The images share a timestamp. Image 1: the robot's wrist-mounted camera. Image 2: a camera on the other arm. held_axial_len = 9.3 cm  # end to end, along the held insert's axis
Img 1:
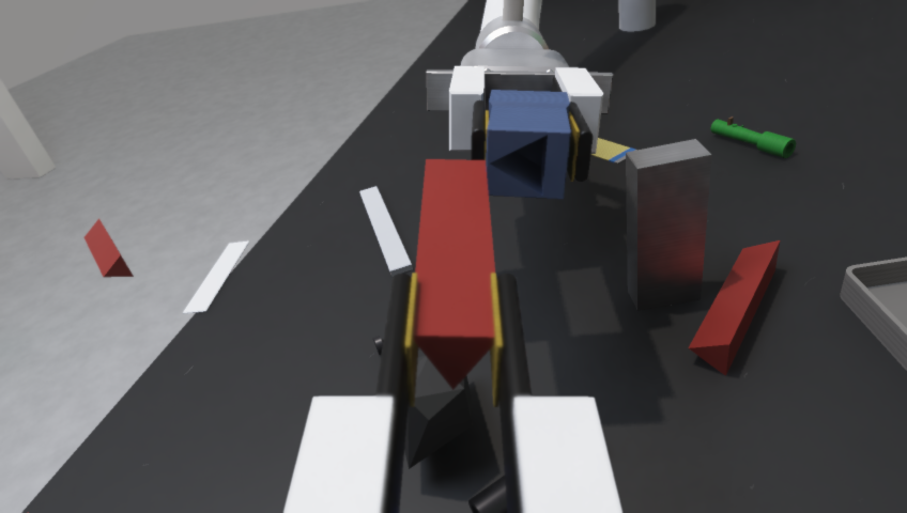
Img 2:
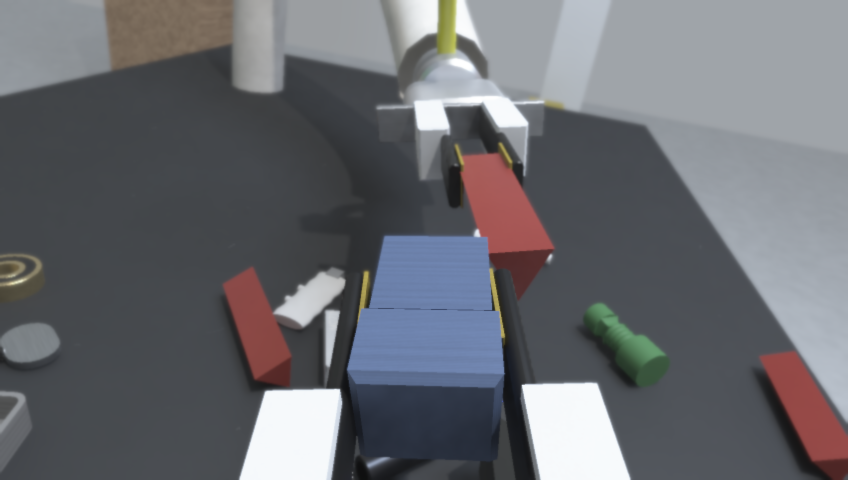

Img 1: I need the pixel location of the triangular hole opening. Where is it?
[526, 165]

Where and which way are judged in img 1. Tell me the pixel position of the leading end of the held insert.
[455, 175]

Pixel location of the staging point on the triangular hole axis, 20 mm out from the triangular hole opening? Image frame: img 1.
[526, 185]

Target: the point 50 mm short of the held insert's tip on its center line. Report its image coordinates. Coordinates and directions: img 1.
[454, 252]

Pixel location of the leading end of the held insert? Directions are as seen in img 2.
[519, 268]

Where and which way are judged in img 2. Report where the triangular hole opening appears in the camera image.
[436, 271]

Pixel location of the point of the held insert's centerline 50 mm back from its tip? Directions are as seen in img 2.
[494, 204]

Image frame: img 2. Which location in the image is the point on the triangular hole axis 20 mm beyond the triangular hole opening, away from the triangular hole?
[438, 235]

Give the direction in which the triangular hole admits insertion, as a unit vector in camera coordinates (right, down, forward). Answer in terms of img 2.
[-0.06, 0.56, -0.83]

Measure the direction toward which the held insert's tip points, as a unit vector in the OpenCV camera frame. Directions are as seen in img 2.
[0.05, 0.46, -0.89]

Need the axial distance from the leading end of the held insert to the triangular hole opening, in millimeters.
6.0 mm

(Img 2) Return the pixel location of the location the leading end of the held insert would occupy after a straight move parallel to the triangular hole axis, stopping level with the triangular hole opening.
[521, 280]

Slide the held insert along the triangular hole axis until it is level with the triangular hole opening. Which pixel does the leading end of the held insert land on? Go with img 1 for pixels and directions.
[456, 169]

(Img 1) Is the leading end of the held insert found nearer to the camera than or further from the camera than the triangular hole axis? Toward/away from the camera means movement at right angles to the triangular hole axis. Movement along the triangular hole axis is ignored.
Further

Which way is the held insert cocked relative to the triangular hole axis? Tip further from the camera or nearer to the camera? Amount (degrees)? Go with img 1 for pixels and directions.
Nearer, 5.8°

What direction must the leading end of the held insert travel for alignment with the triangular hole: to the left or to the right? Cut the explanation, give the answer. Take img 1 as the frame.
Right

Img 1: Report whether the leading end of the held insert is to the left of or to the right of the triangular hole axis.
Left

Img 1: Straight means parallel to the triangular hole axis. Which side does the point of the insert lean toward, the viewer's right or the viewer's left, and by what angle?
The viewer's left, 7.0°

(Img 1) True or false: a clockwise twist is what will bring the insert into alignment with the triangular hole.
False

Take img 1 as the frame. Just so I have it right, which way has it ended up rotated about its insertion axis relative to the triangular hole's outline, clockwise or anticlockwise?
Clockwise
